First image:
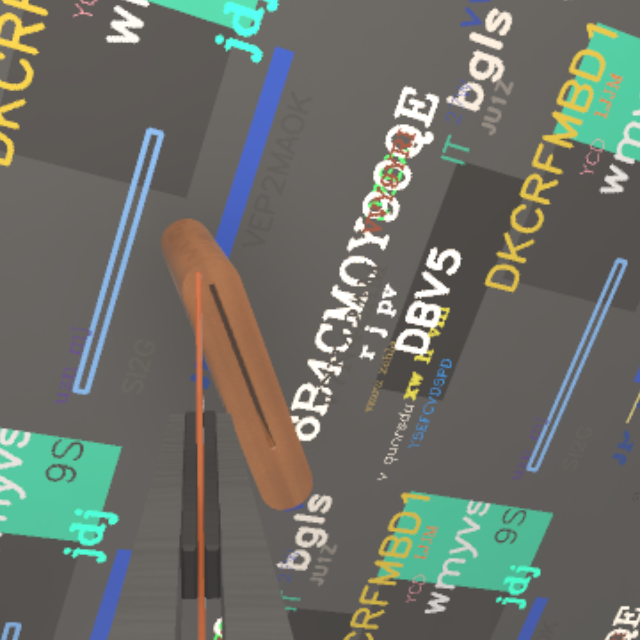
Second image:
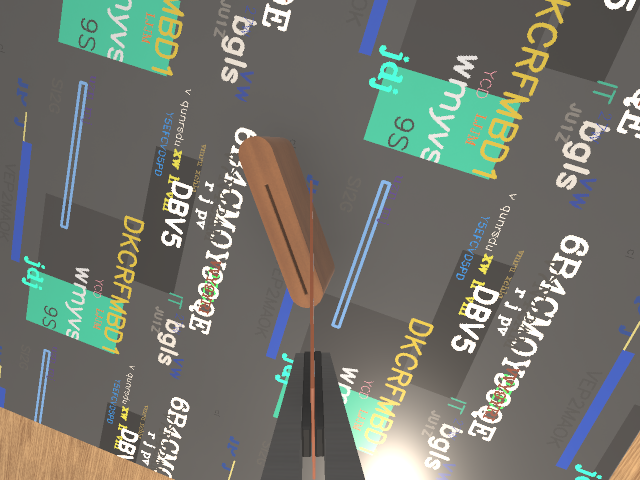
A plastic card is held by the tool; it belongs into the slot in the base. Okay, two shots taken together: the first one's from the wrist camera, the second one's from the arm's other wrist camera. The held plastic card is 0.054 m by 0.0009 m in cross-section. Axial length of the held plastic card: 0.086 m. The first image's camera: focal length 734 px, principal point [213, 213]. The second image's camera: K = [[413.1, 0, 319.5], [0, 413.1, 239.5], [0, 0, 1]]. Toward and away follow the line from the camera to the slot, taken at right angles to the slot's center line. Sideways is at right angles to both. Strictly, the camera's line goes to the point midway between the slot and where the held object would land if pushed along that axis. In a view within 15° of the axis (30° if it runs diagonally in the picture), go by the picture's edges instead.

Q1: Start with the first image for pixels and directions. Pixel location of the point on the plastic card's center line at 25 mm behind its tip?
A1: [201, 426]
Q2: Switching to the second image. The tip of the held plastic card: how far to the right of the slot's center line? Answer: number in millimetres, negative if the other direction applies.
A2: +14
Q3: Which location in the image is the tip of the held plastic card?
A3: [311, 234]
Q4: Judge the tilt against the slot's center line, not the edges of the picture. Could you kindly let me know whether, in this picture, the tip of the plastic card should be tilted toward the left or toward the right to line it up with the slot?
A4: The tip should be tilted toward the right.
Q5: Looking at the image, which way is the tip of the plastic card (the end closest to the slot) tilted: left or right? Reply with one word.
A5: left
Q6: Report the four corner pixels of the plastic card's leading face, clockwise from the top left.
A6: [310, 183], [312, 183], [313, 276], [311, 276]
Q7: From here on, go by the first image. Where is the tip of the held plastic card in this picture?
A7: [201, 419]
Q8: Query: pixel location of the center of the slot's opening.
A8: [243, 370]
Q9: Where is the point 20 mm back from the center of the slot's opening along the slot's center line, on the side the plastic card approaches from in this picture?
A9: [263, 407]
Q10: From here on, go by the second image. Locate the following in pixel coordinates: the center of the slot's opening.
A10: [286, 240]
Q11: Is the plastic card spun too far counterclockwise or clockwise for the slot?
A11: Clockwise
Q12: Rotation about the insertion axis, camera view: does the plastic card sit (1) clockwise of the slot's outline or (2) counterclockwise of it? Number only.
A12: 1
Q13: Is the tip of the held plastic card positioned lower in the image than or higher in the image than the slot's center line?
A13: higher
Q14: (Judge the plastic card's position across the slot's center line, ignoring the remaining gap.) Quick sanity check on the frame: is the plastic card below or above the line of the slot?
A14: Above
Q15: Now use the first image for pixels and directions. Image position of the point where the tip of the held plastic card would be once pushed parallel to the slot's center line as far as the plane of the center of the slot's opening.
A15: [193, 395]
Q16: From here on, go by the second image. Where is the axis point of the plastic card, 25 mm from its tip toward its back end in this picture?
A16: [312, 276]
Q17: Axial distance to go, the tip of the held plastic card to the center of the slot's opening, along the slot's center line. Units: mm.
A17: 12 mm
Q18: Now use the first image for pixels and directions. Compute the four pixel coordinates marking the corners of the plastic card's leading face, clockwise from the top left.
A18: [198, 319], [202, 319], [204, 524], [200, 524]
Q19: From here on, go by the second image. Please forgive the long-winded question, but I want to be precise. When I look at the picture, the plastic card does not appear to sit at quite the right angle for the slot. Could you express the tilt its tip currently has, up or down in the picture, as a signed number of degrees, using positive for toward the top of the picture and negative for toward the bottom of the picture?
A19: +27°
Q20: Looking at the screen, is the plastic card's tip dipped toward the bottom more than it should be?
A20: No
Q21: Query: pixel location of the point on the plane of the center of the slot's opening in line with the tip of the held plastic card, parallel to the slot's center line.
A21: [317, 228]
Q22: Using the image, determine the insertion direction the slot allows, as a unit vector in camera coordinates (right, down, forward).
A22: [0.17, -0.23, 0.96]
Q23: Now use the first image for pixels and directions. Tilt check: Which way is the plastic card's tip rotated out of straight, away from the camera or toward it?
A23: The tip is rotated 29° away from the camera.
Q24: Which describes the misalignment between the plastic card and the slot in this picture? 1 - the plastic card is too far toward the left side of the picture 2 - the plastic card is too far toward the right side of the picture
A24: 1
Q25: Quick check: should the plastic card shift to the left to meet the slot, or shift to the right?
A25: It should shift to the right.
